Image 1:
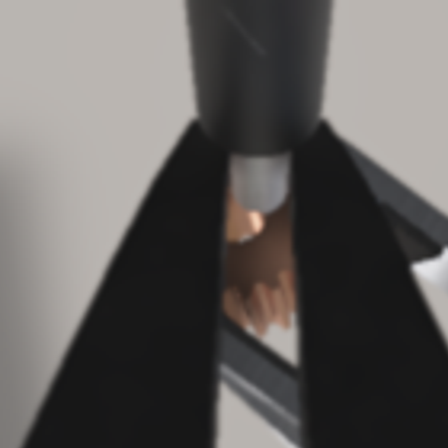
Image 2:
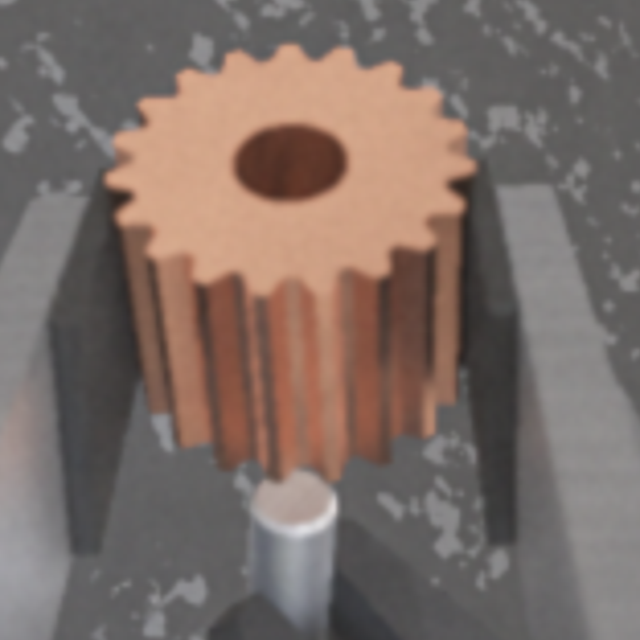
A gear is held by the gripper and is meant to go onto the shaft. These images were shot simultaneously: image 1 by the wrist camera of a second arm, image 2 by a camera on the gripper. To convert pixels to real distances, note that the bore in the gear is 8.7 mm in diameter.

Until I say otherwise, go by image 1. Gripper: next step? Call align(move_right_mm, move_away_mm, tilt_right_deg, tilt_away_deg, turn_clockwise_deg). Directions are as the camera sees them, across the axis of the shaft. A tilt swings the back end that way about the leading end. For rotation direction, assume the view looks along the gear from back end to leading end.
align(3.4, -2.3, -6, -1, 0)
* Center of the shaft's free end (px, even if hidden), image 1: [259, 189]
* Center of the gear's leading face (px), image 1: [235, 213]
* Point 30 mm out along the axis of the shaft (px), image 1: [259, 267]
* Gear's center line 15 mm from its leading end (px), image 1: [247, 247]
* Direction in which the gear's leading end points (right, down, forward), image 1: [-0.11, -0.48, -0.87]
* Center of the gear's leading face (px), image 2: [302, 353]
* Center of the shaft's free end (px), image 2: [293, 497]
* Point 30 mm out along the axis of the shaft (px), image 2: [309, 228]
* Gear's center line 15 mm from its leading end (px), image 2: [294, 222]
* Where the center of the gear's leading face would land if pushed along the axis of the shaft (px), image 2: [296, 462]
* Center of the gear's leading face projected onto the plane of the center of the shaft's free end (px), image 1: [234, 175]
